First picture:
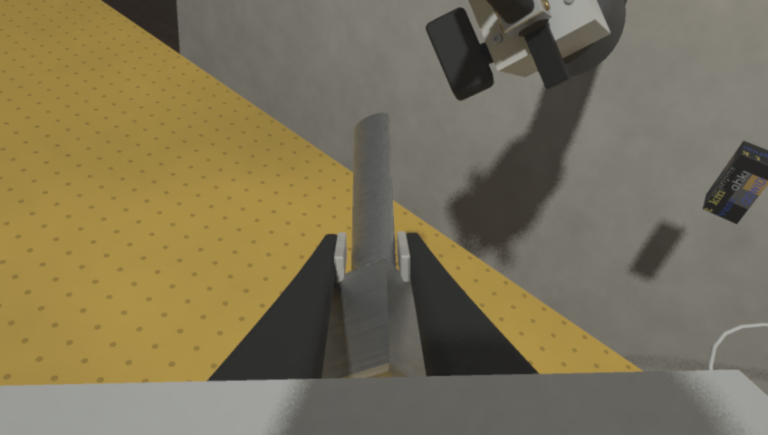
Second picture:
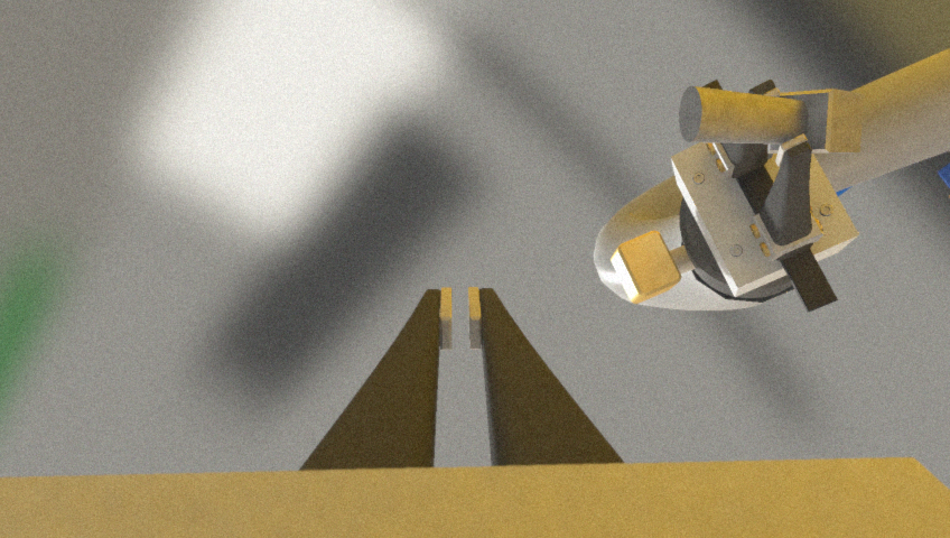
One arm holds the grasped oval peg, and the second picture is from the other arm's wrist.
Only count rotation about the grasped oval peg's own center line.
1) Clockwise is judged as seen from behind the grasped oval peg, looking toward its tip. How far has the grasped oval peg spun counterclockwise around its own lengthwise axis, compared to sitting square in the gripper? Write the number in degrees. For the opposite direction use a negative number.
32
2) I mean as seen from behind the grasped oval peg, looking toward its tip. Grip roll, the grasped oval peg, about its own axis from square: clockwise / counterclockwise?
counterclockwise
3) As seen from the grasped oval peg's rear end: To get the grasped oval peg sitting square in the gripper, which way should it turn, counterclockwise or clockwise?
clockwise
